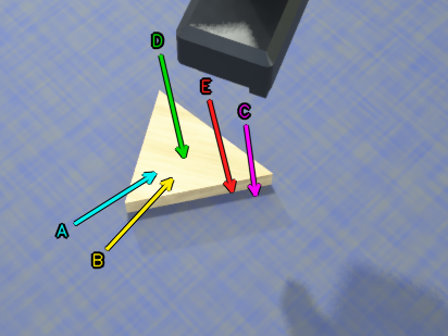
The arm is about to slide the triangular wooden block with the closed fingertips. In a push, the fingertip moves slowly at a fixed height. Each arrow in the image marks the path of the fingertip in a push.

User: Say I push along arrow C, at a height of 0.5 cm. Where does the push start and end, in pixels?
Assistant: From (246, 126) to (255, 194)

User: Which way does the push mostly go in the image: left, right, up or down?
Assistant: down

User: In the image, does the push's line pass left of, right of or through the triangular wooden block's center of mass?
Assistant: Right of it

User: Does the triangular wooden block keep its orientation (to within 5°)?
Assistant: No.
